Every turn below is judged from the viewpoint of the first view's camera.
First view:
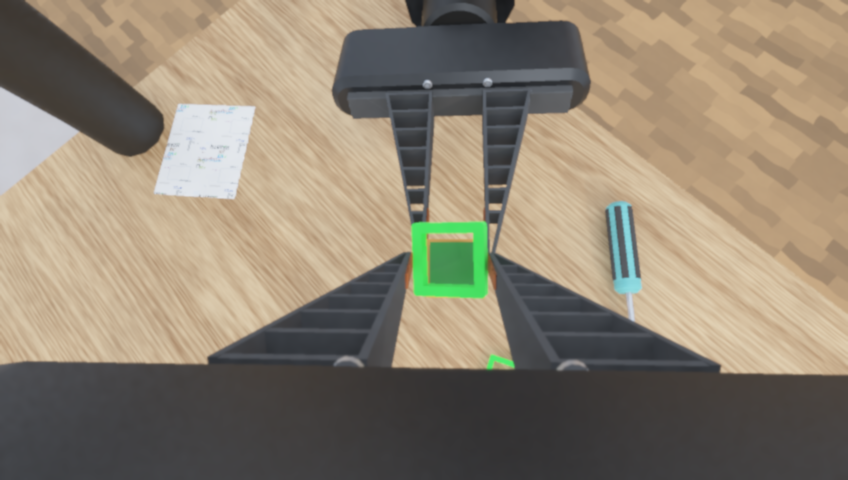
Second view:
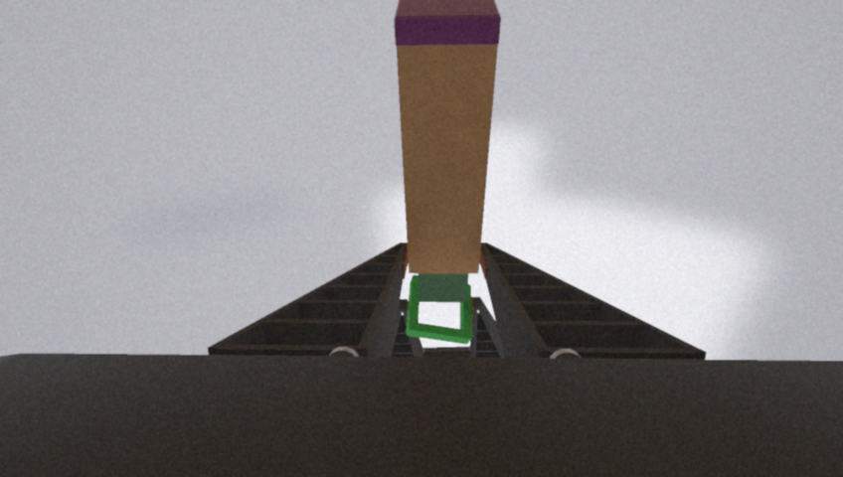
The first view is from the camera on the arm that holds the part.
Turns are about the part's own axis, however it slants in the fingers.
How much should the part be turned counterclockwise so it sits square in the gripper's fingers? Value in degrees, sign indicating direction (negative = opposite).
-2.2
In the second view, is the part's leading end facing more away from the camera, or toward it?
toward
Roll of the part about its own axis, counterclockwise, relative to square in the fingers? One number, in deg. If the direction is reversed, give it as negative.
2.2
